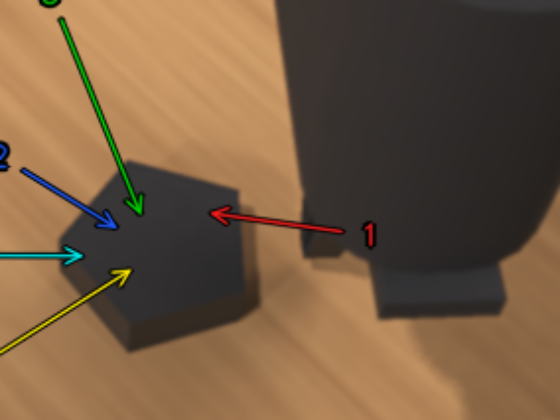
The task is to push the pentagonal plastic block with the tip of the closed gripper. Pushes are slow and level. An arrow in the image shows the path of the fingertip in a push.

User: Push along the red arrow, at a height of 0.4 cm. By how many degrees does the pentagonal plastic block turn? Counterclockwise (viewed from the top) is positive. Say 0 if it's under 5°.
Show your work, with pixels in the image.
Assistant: The push goes from (342, 231) to (212, 213).
In the image, it goes mostly left.
The center of mass is at (158, 255). Projected to the push's height, it's at (158, 260).
The push's line passes above the center of mass.
Pushing left, above the center of mass, turns it counterclockwise.
Answer: 13
